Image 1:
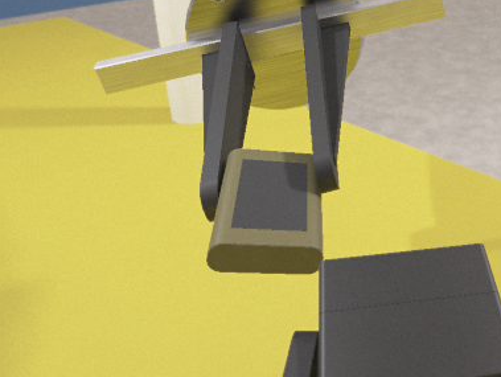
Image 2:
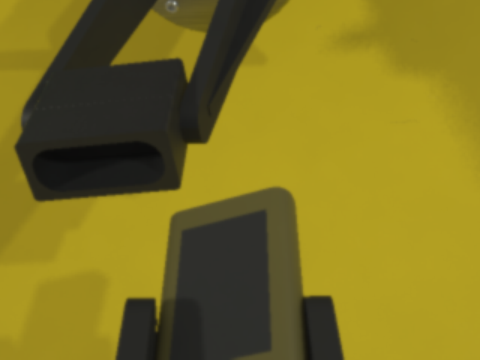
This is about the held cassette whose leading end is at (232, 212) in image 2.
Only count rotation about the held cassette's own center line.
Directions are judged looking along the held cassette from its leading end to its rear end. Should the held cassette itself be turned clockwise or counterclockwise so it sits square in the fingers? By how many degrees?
Counterclockwise, 21 degrees
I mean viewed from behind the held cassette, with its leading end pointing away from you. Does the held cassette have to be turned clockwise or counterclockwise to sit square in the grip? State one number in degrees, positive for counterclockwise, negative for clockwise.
-21
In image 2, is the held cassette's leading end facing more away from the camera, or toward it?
Away
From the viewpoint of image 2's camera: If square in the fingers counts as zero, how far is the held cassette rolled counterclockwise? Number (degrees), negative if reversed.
21
